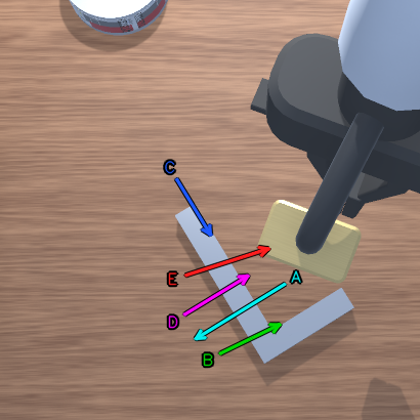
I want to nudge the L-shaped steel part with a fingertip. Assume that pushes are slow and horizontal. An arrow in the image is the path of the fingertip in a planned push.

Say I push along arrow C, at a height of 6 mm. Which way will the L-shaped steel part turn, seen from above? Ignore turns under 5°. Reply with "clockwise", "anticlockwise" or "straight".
straight
